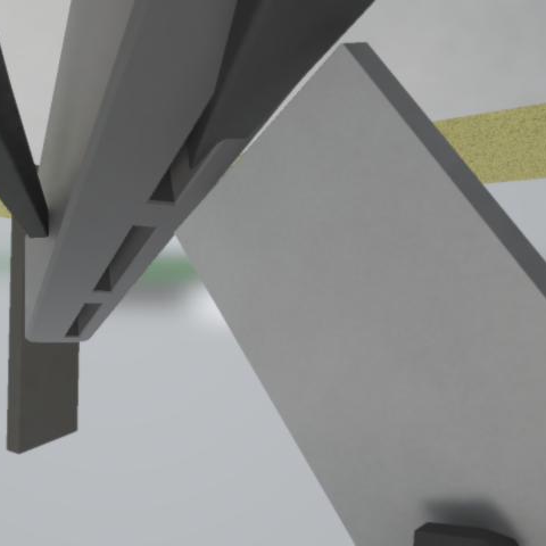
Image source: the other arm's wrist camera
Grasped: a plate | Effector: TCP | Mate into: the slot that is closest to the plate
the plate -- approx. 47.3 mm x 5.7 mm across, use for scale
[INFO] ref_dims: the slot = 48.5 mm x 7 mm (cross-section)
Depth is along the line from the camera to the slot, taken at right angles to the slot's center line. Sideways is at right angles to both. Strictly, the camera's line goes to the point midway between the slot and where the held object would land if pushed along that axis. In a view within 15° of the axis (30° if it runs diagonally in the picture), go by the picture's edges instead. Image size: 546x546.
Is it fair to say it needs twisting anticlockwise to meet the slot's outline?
Yes

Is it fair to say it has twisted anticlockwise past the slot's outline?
No

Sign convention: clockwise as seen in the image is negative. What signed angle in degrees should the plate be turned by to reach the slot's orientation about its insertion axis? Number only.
4.8

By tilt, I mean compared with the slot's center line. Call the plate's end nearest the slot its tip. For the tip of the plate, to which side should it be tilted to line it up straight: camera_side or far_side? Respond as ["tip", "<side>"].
["tip", "far_side"]

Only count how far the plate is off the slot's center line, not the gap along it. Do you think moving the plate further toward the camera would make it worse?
Yes

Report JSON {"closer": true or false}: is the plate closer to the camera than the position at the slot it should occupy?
{"closer": true}

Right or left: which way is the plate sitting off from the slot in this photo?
right

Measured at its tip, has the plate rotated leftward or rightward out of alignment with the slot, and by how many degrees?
Leftward, 18.7°

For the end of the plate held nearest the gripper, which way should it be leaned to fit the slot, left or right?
left
